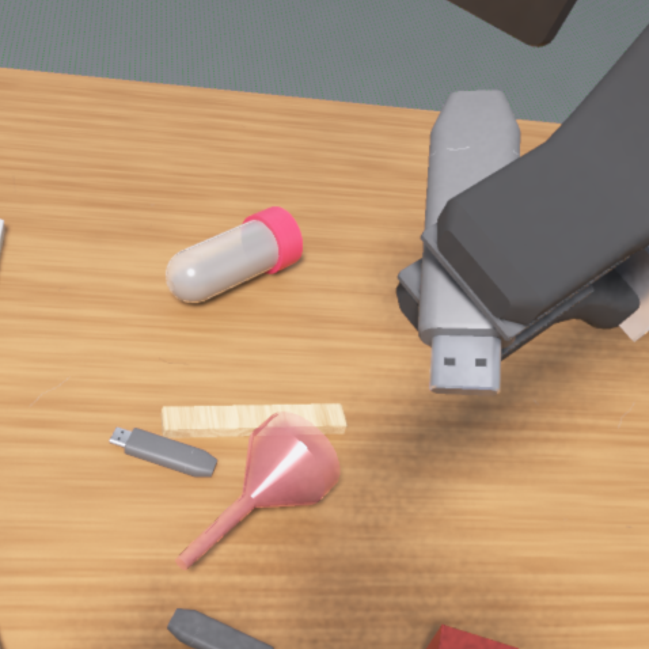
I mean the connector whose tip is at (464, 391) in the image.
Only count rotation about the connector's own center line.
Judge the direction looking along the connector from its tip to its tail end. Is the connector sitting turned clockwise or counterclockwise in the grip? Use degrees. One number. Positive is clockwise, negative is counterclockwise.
-19

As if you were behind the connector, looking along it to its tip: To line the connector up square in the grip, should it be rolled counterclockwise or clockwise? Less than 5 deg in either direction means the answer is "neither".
counterclockwise

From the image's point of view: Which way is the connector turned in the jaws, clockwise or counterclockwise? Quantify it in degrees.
counterclockwise, 19 deg
